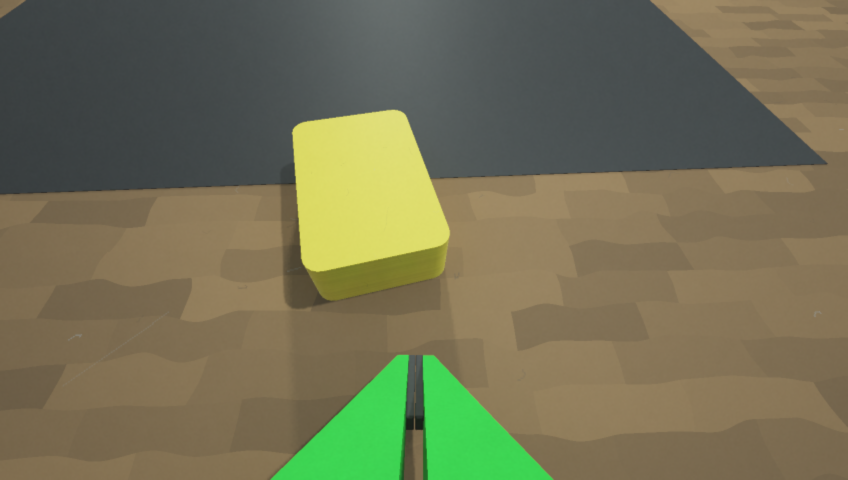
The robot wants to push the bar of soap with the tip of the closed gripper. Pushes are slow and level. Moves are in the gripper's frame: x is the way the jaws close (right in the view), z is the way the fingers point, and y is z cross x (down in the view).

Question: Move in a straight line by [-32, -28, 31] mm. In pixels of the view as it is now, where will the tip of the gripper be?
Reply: [336, 251]

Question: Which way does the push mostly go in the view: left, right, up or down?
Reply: up

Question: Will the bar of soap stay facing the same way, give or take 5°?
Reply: No

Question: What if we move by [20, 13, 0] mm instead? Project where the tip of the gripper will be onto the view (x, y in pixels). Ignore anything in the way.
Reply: [473, 394]
